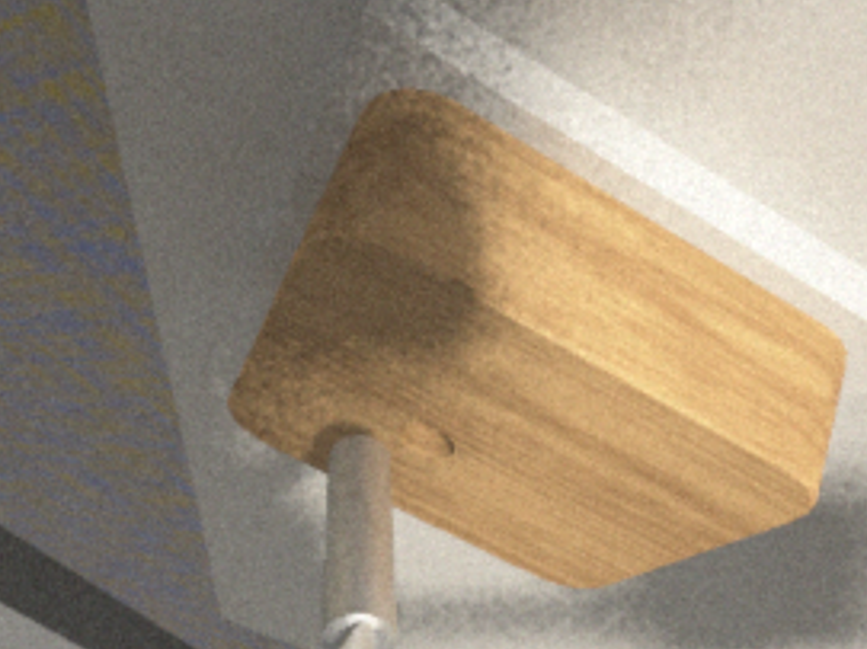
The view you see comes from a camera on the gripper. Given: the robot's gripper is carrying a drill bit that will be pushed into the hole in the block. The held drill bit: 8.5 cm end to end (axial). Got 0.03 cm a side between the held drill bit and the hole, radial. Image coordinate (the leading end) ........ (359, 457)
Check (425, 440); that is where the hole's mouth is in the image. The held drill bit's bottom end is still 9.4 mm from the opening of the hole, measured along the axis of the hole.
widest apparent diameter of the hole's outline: 62 px
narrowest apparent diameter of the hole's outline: 29 px
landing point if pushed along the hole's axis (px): (379, 406)
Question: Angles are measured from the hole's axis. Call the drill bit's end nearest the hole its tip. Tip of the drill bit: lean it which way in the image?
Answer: Right
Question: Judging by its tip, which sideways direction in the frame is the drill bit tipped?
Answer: Left
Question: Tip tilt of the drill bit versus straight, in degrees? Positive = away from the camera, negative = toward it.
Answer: +29°
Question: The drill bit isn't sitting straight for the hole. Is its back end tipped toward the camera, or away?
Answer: Toward
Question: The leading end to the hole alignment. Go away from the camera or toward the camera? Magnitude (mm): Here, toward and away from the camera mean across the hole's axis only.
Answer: away, 5 mm
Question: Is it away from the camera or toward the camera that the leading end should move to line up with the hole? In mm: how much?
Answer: away, 5 mm
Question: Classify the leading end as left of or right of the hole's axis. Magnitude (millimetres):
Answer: left, 9 mm
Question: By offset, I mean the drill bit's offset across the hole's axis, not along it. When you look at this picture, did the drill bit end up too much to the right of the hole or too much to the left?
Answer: left
